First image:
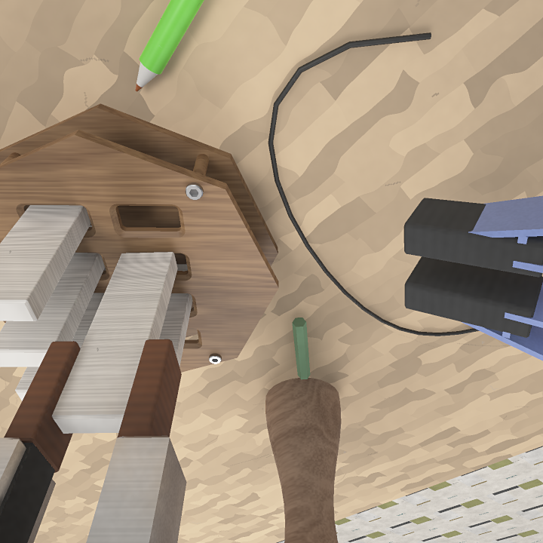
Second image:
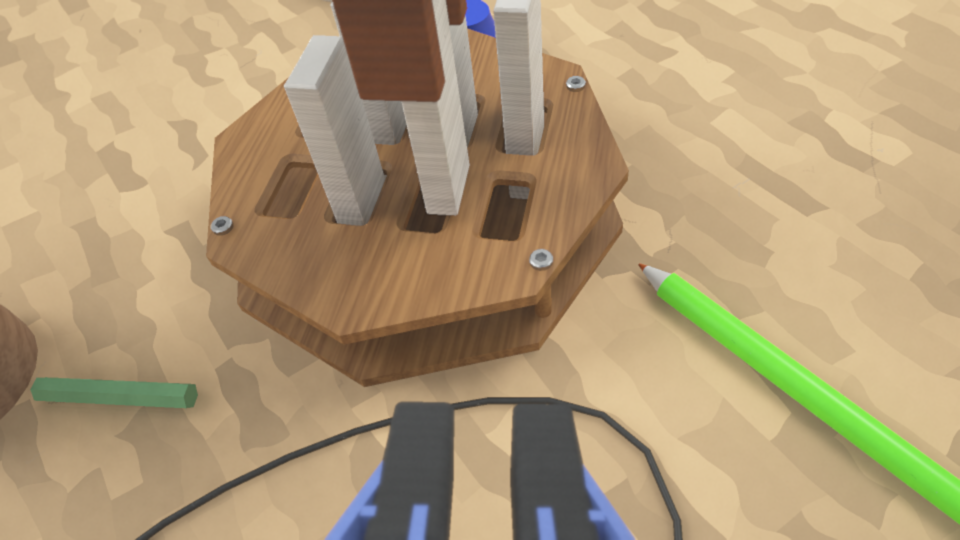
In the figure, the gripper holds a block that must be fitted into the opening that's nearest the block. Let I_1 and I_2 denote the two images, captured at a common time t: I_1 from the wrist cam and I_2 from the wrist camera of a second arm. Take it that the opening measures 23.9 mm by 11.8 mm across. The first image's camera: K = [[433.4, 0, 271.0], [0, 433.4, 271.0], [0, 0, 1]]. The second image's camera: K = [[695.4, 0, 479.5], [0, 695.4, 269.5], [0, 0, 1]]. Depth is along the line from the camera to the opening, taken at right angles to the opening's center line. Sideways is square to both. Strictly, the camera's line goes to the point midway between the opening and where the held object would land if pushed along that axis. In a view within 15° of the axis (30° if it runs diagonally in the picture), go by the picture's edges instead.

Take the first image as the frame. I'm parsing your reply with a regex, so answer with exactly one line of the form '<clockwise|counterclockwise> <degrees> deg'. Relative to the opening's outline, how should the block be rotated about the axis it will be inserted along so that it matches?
clockwise 3 deg

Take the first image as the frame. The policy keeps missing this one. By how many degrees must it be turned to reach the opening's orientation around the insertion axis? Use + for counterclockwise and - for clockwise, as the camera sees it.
-3°

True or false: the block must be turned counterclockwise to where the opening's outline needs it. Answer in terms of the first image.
False

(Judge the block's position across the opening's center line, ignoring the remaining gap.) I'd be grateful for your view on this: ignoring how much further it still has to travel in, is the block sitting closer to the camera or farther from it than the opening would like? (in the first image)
closer

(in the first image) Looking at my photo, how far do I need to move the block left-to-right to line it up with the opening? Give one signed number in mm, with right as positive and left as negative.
+3.7 mm
